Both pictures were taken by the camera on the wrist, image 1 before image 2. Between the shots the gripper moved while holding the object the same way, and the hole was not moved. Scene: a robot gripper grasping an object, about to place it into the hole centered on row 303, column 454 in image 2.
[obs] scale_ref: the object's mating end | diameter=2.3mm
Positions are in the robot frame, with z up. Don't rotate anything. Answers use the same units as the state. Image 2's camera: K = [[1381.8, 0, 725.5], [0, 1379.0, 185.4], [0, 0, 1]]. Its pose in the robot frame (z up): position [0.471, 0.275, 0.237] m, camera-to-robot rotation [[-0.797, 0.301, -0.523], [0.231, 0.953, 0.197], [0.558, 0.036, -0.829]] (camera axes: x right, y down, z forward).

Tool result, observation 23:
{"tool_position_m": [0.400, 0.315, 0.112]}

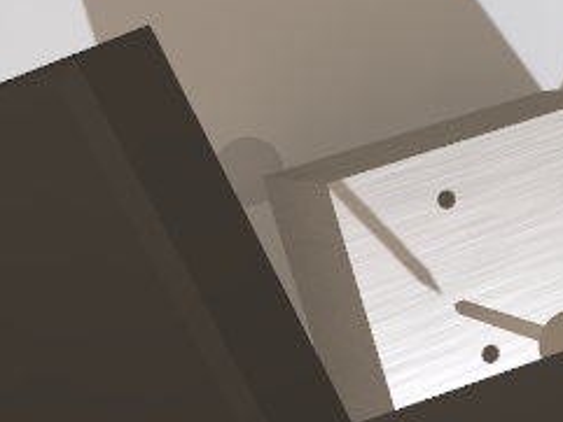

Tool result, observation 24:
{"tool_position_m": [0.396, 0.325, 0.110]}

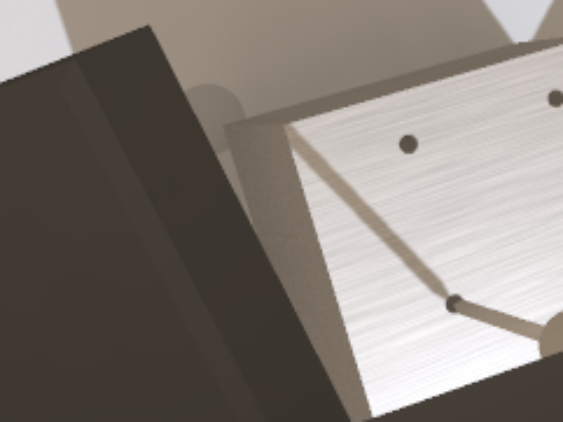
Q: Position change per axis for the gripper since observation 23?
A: [-0.004, 0.010, -0.002]
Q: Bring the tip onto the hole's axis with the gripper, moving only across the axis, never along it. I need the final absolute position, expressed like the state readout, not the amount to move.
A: [0.396, 0.325, 0.110]
